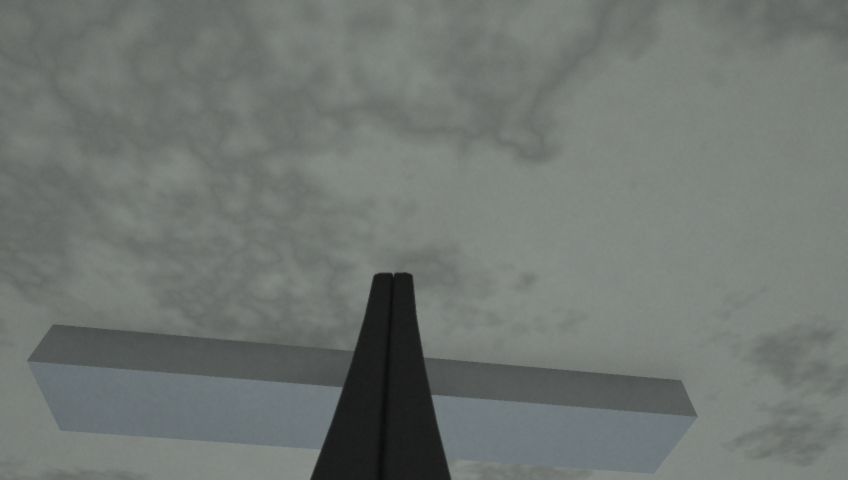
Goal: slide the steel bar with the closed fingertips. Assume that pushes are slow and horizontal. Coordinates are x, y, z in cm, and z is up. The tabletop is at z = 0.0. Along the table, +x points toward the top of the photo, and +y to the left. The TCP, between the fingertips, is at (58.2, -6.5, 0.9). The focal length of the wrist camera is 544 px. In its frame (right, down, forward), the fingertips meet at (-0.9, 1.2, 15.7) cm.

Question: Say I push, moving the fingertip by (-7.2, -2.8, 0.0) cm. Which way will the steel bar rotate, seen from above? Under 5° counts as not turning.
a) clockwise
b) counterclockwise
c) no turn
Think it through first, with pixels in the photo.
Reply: The push goes from (394, 283) to (475, 425).
In the photo, it goes mostly down.
The center of mass is at (377, 404).
The push's line passes right of the center of mass.
Pushing down, right of the center of mass, turns it clockwise.
Answer: a
